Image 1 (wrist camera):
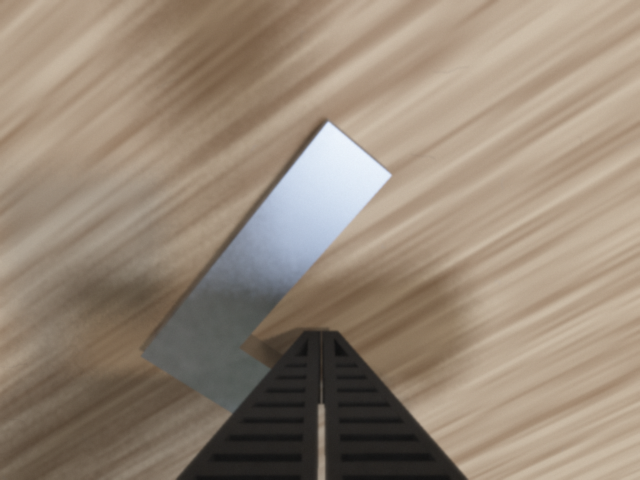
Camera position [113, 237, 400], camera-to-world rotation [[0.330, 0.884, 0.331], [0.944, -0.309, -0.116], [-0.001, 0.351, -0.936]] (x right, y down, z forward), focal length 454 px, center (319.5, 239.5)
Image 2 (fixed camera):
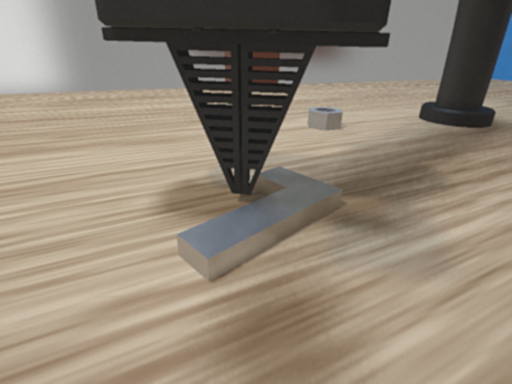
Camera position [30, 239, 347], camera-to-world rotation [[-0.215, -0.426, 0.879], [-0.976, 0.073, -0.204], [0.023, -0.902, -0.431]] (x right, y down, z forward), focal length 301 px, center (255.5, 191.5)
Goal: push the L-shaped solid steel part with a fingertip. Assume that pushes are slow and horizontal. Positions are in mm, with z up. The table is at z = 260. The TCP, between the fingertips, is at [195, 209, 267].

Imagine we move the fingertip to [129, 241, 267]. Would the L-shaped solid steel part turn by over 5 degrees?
Yes
